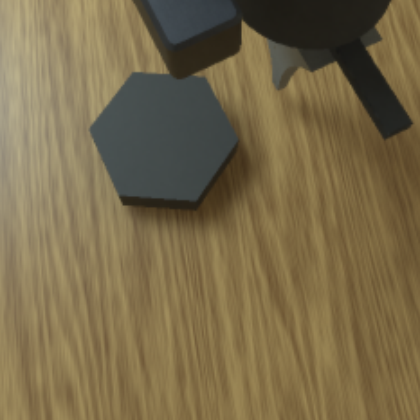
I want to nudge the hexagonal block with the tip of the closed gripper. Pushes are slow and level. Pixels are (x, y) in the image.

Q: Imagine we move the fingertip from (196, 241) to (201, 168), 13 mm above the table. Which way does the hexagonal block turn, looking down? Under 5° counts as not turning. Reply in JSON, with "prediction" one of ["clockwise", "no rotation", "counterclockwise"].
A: {"prediction": "counterclockwise"}
